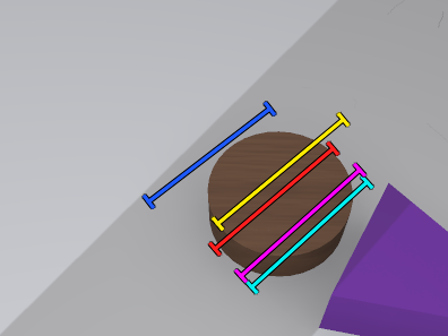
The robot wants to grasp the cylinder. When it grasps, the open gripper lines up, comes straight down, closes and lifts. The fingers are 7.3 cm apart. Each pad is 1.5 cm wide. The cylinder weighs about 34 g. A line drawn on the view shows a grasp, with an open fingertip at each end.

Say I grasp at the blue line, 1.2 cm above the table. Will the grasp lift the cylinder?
No.
